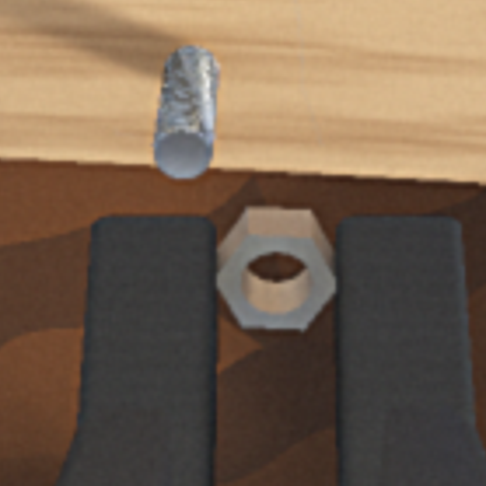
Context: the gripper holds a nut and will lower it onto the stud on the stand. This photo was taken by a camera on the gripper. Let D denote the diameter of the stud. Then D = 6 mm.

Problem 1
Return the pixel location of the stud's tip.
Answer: [182, 154]

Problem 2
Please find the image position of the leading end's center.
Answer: [276, 253]

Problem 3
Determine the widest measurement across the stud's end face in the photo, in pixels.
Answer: 59 px

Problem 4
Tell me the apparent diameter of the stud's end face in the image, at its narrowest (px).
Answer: 51 px

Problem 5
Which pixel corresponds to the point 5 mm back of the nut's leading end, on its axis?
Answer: [276, 282]

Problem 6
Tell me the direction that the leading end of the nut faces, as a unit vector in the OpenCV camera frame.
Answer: [0.00, -0.53, 0.85]

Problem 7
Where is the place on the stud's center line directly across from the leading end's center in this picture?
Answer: [175, 222]

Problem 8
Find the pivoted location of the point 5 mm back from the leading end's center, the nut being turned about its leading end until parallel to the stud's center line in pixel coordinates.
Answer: [276, 284]

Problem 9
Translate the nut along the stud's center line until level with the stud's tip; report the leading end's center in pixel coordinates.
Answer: [276, 183]

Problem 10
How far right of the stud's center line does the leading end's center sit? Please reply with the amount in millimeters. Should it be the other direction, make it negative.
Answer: 9.3

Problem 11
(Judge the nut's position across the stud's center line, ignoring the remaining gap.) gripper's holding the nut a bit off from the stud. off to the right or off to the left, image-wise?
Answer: to the right

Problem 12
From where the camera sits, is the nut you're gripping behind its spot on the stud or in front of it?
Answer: Behind

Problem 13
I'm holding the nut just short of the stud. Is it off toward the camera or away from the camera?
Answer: It's off away from the camera.

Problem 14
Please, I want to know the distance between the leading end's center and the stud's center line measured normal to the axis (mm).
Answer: 9.7 mm
